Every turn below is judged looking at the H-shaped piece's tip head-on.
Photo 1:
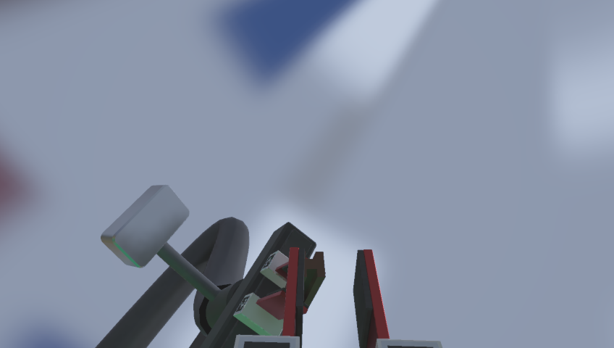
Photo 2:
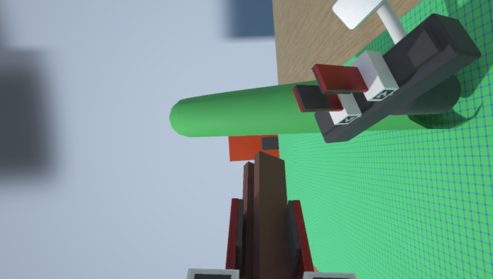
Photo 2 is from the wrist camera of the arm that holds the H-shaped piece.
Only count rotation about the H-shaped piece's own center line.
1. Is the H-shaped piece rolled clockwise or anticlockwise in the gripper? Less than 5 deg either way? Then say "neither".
anticlockwise
